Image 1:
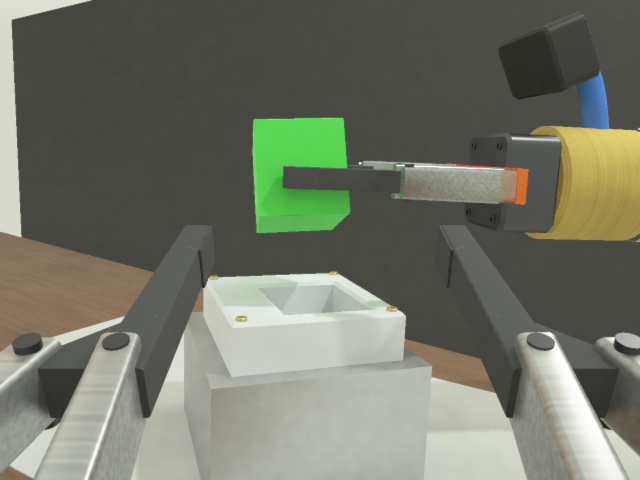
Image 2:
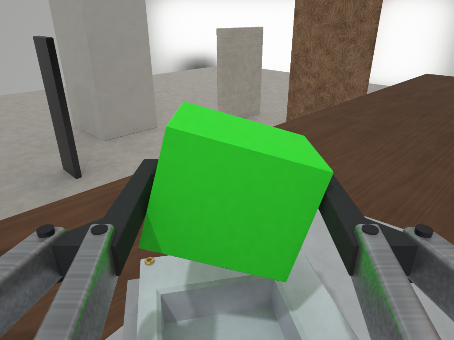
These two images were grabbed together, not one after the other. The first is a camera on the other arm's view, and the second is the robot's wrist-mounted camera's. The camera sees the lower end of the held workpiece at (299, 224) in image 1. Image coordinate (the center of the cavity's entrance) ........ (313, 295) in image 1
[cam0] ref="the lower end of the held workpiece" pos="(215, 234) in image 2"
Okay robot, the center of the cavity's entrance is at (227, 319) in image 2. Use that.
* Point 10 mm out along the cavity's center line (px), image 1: (313, 278)
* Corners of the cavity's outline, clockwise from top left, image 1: (258, 284), (333, 281), (374, 308), (286, 313)
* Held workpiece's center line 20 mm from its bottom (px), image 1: (297, 188)
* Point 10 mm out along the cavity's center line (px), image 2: (227, 303)
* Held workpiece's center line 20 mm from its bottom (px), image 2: (227, 195)
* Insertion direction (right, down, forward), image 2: [0.00, 0.91, 0.42]
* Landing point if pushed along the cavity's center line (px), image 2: (216, 303)
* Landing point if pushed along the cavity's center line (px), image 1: (296, 298)
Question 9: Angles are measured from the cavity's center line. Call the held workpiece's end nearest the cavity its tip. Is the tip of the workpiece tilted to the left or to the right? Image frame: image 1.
The tip is tilted to the right.
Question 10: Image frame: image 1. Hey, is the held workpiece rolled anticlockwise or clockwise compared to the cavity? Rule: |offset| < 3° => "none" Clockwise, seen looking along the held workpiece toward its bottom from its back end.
Clockwise
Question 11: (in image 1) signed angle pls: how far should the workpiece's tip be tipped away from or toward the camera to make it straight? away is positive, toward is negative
+16°
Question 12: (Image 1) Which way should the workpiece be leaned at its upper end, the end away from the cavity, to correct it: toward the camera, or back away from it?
Toward the camera
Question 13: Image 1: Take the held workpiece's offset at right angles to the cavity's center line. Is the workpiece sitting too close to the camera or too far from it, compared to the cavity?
Too close
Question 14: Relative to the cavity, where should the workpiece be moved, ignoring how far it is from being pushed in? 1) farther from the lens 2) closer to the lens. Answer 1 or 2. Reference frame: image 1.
1
